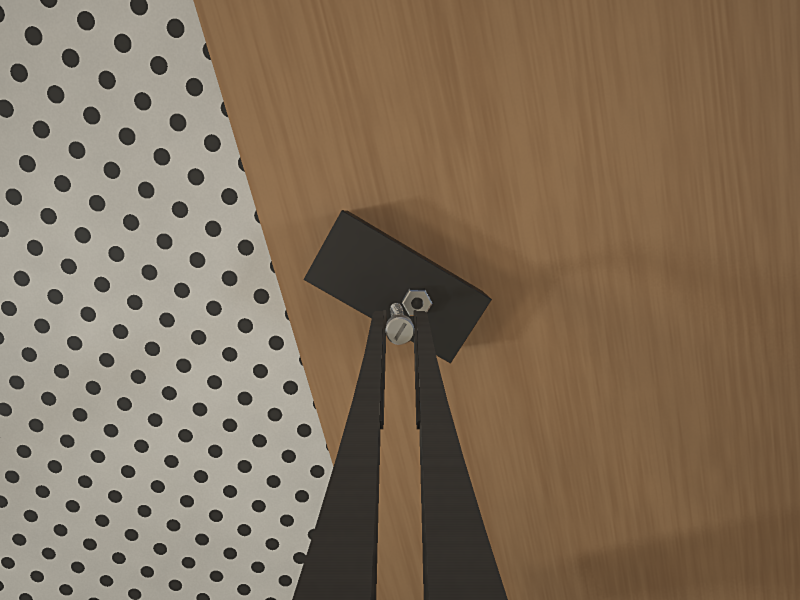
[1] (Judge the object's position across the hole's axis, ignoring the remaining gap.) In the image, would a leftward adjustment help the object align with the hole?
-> No

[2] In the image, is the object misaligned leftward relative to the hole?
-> Yes

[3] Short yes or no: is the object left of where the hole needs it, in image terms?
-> Yes

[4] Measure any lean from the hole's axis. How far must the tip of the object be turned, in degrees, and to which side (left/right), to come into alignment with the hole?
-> 3 degrees, right
